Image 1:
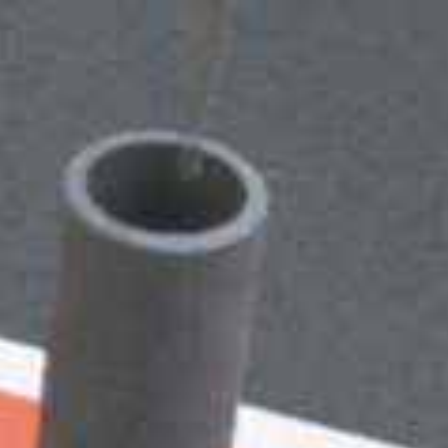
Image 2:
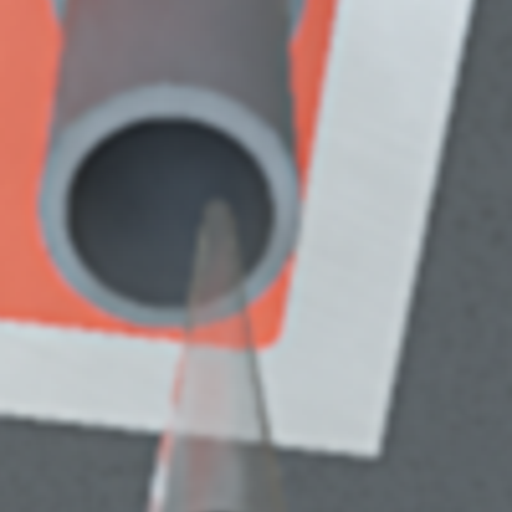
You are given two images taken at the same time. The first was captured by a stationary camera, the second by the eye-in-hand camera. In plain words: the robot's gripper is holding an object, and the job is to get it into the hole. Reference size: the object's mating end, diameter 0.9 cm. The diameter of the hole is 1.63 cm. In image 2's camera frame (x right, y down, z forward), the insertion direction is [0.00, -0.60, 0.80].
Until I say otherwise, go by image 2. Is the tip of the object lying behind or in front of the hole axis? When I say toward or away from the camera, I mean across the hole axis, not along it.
in front

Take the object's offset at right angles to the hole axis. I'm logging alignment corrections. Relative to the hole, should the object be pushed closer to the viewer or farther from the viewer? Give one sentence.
It should be pushed farther from the viewer.

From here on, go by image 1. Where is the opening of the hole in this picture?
[166, 187]

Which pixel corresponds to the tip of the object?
[186, 176]

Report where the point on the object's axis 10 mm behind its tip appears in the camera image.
[198, 90]

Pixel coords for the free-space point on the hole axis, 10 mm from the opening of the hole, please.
[176, 102]

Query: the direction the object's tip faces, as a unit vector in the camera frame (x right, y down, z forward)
[-0.07, 0.74, 0.67]

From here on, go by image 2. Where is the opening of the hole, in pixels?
[169, 215]

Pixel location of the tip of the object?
[218, 212]

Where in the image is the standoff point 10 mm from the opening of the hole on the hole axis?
[167, 276]

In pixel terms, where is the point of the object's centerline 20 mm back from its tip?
[218, 344]

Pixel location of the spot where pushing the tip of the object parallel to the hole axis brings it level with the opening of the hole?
[218, 187]

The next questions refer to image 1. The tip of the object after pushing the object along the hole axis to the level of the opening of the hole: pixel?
[182, 212]
